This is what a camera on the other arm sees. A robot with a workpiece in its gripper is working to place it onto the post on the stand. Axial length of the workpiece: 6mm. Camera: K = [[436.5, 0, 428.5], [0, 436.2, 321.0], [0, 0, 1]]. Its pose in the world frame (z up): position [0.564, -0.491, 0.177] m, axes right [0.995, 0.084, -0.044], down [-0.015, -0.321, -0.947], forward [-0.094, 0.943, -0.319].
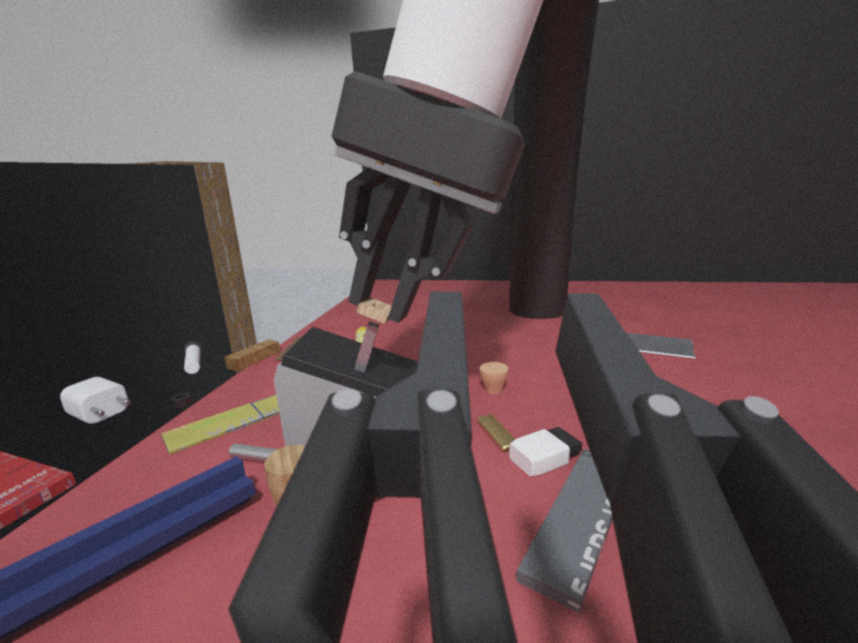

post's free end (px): [373, 324]
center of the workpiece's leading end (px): [376, 314]
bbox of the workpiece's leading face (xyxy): [356, 305, 395, 324]
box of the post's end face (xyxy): [367, 321, 379, 328]
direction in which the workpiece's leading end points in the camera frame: [-0.30, 0.90, 0.33]
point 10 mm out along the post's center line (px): [377, 310]
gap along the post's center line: 9.0 mm
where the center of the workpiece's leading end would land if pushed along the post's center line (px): [372, 326]

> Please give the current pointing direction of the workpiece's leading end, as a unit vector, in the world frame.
[-0.34, 0.00, -0.94]

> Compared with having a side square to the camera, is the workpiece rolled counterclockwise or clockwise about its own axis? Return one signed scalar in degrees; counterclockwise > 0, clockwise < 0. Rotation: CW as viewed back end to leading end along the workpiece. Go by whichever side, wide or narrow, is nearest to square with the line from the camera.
-17

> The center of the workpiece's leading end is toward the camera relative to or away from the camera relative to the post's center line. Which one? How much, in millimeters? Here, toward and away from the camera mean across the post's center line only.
toward, 4.4 mm

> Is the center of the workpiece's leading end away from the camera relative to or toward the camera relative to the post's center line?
toward

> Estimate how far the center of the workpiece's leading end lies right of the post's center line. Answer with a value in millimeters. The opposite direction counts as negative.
-0.1

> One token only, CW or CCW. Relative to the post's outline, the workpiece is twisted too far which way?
CW

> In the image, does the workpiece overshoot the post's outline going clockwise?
Yes.

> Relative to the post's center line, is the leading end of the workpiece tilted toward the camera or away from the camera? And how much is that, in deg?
0°

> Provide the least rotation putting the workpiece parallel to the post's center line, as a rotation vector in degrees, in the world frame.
[0, 1, 0]

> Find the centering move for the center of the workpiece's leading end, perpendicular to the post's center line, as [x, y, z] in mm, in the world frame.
[-0.3, 4.4, 0.1]
